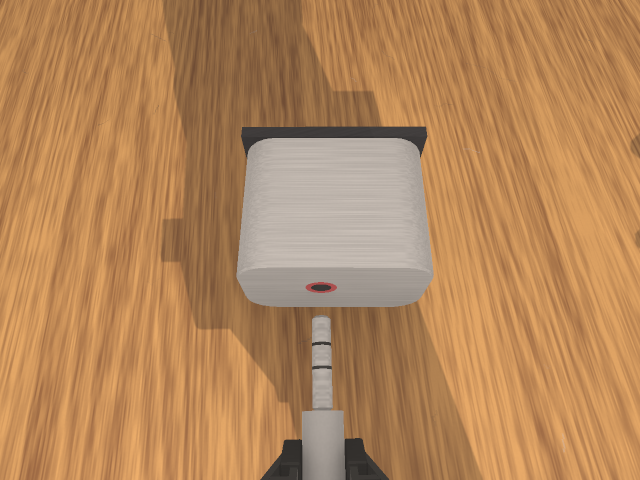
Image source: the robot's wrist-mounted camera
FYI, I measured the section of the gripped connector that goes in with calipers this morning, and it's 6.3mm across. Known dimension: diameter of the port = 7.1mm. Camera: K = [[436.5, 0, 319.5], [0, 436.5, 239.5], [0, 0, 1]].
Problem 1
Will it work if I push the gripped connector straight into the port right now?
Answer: Yes. It's lined up and straight, so slide it straight in.
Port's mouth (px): [321, 287]
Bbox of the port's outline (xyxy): [311, 284, 331, 290]
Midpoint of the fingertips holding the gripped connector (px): [323, 463]
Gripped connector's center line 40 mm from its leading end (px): [323, 446]
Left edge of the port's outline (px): [311, 287]
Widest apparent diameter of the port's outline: 20 px
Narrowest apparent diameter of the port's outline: 7 px
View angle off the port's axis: 70.4 deg
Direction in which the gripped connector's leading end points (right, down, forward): [-0.02, -0.91, 0.41]
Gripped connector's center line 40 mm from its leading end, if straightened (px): [320, 446]
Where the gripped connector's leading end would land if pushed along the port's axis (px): [321, 287]
